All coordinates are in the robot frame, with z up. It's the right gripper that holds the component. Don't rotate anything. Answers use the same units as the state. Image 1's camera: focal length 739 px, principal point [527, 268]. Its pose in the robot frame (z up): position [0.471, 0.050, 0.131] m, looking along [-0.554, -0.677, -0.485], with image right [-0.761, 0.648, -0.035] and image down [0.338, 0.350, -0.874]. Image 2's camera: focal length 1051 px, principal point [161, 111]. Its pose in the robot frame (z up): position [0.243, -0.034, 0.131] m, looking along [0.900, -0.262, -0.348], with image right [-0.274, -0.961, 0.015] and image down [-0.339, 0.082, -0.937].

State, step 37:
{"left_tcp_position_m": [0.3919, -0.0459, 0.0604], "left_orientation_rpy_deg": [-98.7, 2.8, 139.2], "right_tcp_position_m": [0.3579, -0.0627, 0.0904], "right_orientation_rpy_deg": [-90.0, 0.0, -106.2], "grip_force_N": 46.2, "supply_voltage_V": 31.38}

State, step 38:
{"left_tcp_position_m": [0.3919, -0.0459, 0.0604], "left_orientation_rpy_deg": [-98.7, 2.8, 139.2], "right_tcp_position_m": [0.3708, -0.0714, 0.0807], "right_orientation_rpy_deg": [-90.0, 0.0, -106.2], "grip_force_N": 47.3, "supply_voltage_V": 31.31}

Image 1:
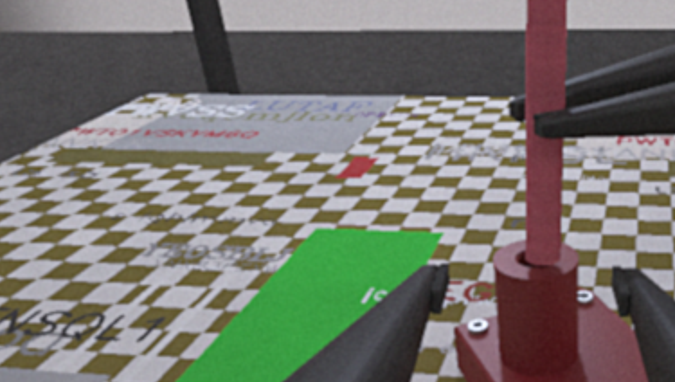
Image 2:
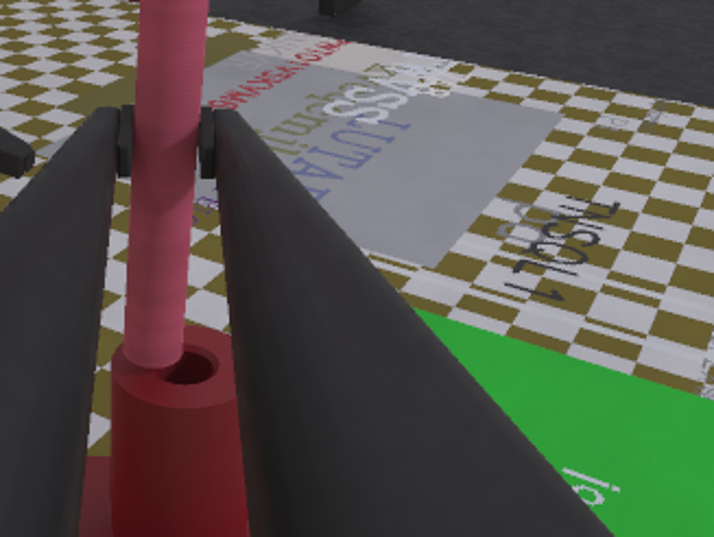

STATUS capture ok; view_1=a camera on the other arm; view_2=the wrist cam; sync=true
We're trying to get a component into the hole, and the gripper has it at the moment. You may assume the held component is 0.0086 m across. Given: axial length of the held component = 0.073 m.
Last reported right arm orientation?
[-90.0, 0.0, -106.2]

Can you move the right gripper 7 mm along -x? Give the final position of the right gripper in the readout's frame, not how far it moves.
[0.3638, -0.0714, 0.0807]
